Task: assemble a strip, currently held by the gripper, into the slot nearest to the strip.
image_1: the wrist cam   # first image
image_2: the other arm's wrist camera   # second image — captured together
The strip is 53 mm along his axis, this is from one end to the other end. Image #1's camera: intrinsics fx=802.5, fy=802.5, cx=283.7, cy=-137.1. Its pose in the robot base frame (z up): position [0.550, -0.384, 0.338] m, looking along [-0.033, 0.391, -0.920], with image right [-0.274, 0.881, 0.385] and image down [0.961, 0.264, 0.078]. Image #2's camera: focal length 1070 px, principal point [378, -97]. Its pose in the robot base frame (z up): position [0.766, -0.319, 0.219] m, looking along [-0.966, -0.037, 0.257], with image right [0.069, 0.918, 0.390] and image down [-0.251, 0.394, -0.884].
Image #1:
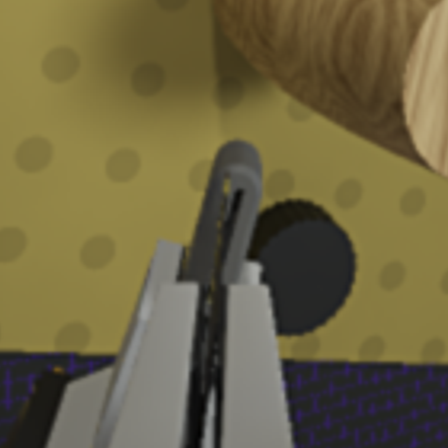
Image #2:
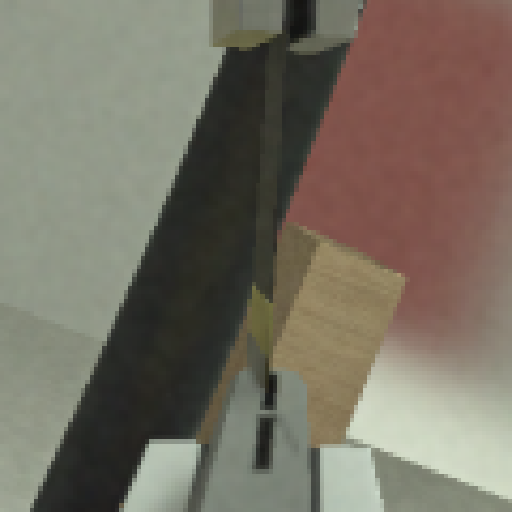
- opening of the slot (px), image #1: [224, 245]
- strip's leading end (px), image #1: [220, 226]
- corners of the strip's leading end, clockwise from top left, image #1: [225, 173], [229, 173], [214, 280], [211, 280]
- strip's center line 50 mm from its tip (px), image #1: [207, 393]
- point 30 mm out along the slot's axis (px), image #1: [218, 333]
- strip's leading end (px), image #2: [256, 375]
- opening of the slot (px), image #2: [269, 389]
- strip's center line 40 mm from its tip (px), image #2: [277, 62]
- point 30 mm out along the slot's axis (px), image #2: [284, 144]
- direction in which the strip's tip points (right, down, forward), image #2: [-0.04, 0.97, -0.24]
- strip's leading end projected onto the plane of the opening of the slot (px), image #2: [256, 383]
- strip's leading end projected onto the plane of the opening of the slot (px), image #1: [220, 224]
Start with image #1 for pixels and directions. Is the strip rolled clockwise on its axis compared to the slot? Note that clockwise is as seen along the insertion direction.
no
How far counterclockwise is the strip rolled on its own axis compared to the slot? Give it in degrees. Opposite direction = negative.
8
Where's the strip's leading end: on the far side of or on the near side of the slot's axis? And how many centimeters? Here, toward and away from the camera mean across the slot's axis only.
near side, 0.41 cm
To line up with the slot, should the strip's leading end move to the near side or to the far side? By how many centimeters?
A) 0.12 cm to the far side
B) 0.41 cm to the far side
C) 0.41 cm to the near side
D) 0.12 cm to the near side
B
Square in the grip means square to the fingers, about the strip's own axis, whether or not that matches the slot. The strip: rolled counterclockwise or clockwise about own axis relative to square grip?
clockwise
